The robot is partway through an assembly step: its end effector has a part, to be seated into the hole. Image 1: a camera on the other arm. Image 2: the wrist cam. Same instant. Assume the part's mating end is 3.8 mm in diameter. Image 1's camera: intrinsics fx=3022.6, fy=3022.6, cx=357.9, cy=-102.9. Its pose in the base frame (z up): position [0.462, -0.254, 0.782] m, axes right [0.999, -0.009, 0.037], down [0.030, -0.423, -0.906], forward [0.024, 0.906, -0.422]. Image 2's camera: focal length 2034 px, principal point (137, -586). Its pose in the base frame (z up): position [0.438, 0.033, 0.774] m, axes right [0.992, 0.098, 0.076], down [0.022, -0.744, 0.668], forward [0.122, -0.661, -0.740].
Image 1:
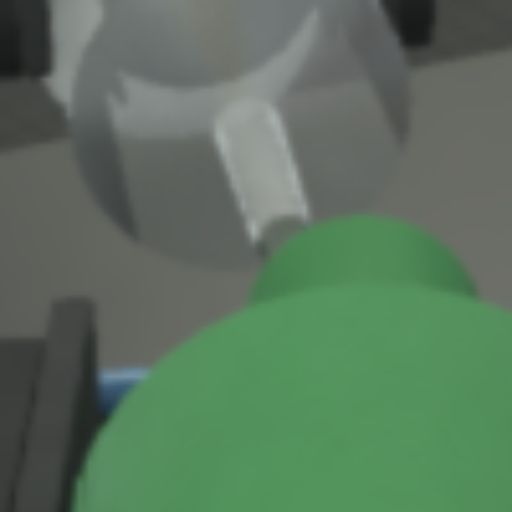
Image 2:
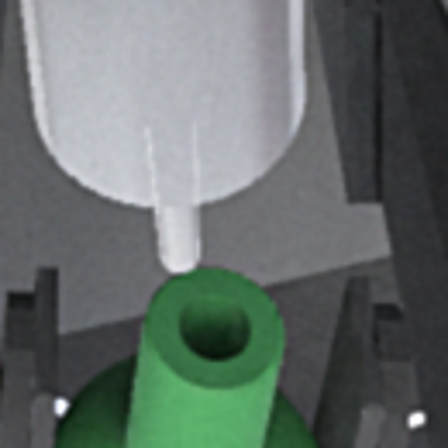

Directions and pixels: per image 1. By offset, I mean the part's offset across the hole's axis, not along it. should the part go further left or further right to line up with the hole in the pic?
further right
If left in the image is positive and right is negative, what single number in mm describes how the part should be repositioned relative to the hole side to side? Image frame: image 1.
-3.8 mm
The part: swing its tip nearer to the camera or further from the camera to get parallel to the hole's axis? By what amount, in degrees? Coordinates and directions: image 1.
further, 1 deg
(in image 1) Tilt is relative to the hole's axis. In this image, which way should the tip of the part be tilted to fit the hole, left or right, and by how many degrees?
Left, 8 degrees
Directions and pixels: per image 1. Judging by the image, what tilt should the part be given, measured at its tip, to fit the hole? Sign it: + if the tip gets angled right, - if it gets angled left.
-8°
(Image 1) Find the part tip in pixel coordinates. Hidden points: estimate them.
(286, 242)
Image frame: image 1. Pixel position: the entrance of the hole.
(363, 322)
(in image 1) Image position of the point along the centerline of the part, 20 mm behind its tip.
(241, 110)
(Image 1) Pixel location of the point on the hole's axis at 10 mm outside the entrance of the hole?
(360, 240)
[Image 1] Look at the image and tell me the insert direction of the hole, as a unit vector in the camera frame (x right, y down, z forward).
[0.01, 0.29, -0.96]
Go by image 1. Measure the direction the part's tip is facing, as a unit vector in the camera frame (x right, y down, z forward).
[0.15, 0.27, -0.95]
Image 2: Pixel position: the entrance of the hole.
(214, 327)
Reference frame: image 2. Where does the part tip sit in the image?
(180, 255)
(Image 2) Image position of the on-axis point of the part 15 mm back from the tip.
(171, 131)
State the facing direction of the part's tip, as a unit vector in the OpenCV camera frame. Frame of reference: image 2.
[0.05, 0.84, 0.54]
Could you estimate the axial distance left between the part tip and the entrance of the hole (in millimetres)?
9.7 mm
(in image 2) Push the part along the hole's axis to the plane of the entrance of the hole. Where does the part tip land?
(168, 327)
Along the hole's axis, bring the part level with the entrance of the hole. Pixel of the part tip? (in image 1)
(284, 323)
